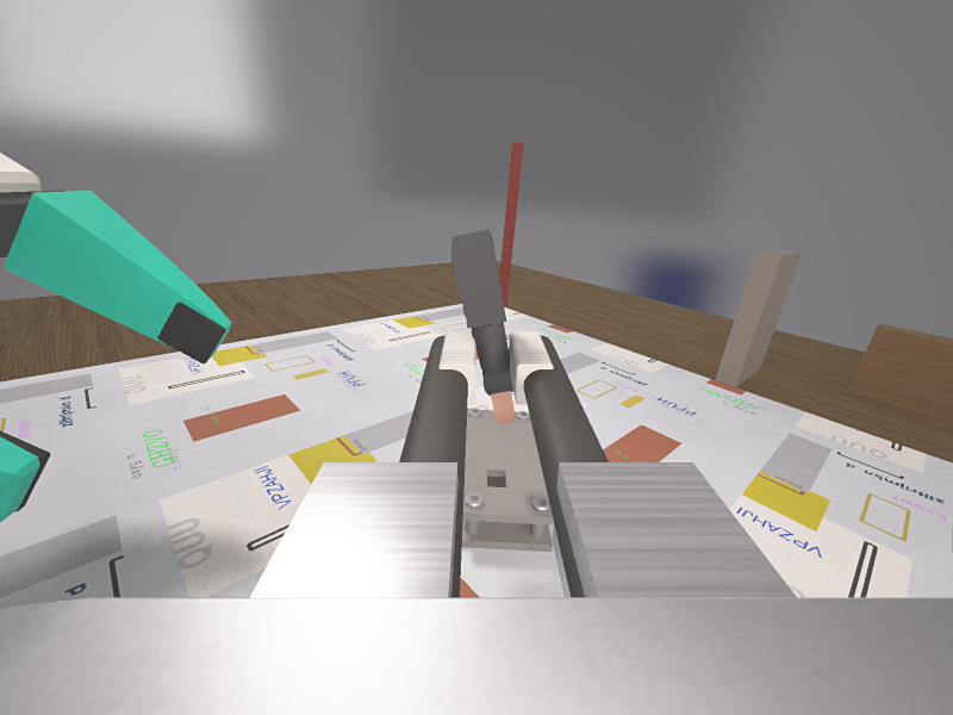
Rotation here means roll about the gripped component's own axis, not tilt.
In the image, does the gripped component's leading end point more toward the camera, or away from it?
away
